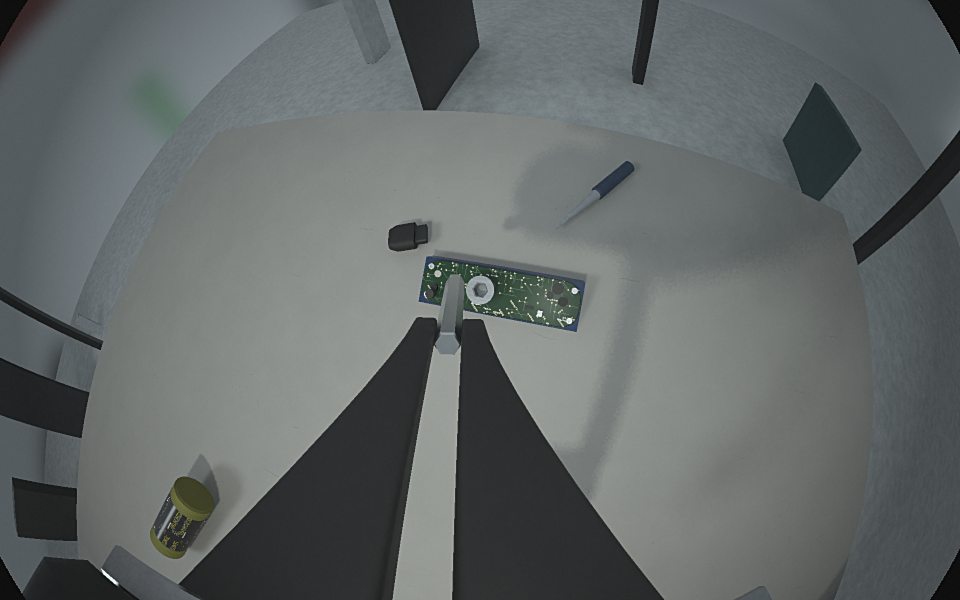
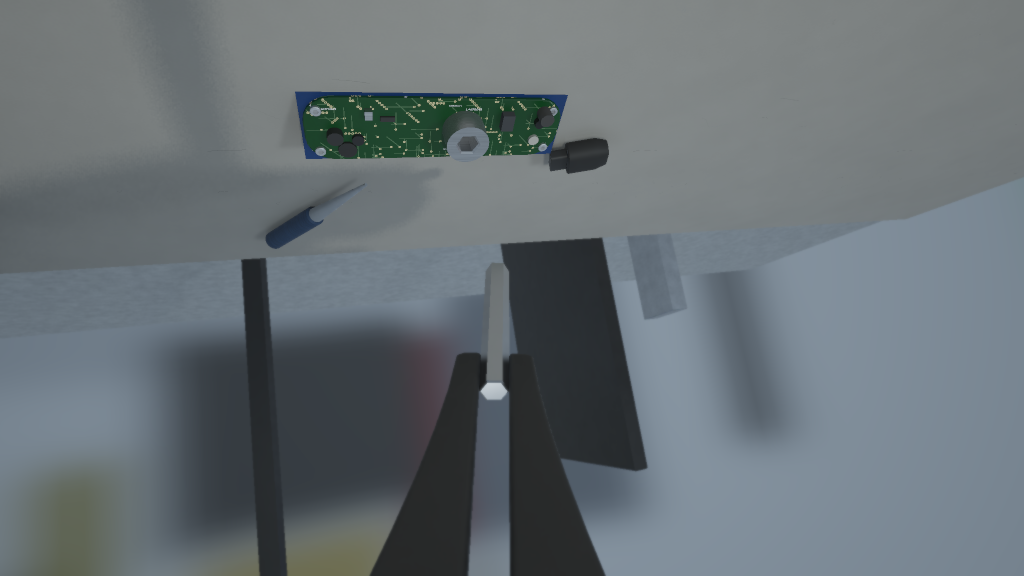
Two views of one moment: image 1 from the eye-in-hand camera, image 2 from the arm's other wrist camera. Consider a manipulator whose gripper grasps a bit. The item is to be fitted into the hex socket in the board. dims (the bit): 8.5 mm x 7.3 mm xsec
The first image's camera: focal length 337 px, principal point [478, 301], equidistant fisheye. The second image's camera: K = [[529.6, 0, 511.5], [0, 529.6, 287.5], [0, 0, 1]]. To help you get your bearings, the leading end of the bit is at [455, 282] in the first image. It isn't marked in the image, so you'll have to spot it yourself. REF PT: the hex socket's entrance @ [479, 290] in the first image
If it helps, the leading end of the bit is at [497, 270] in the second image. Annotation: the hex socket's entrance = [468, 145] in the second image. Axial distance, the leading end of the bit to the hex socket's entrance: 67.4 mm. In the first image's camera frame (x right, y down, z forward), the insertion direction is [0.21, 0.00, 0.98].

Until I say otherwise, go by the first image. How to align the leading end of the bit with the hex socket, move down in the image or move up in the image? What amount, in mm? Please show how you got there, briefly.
Leading end at [455, 282], hex socket at [479, 290]
Gap along the axis ≈ 67.4 mm
Pushed straight in, it lands at [484, 288]
Its miss has a component of 1.7 px up in the image
Scale that way ≈ 1.53 px/mm
Offset = 1.7 / 1.53 = 1.1 mm
Answer: down, 1.1 mm

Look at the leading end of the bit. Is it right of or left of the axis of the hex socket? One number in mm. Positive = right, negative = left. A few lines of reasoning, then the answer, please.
Leading end at [455, 282], hex socket at [479, 290]
Gap along the axis ≈ 67.4 mm
Pushed straight in, it lands at [484, 288]
Its miss has a component of 4.4 px right
Scale that way ≈ 1.5 px/mm
Offset = 4.4 / 1.5 = 2.9 mm
Answer: +2.9

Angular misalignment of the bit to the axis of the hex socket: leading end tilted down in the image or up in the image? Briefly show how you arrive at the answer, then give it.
Leading end at [455, 282]
50 mm back along its center line: [449, 329]
If it were straight, that would be at [411, 272]
The difference has a component of 56.9 px down in the image
At about 3.17 px/mm, that's 56.9 / 3.17 = 17.9 mm
Its back end leans asin(17.9 / 50) = 21° that way, so its leading end points up in the image
Answer: up

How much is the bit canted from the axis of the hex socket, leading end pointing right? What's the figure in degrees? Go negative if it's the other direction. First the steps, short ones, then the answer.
Leading end at [455, 282]
50 mm back along its center line: [449, 329]
If it were straight, that would be at [411, 272]
The difference has a component of 33.0 px right
At about 2.95 px/mm, that's 33.0 / 2.95 = 11.2 mm
Its back end leans asin(11.2 / 50) = 13° that way, so its leading end points left
Answer: -13
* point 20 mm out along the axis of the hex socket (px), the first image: [472, 288]
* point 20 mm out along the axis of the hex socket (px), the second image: [477, 177]
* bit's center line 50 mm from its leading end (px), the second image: [494, 365]
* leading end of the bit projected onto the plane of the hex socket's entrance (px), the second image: [461, 148]

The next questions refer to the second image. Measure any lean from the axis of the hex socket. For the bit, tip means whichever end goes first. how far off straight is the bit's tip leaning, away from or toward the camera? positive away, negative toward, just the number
+23°

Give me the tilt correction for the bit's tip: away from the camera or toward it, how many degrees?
Toward the camera, 23°
